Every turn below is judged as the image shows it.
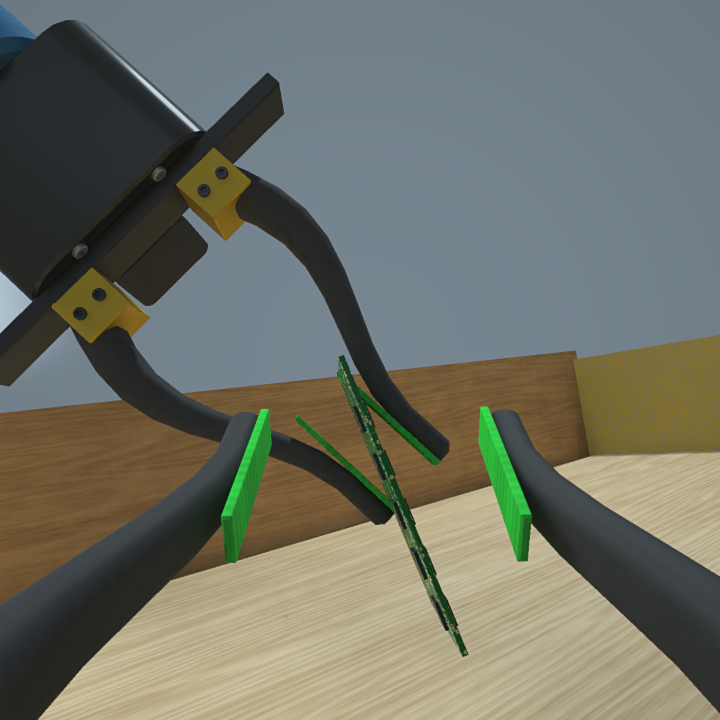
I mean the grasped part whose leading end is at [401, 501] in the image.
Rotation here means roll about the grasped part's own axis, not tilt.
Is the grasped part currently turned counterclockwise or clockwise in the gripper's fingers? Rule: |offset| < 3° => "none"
Clockwise
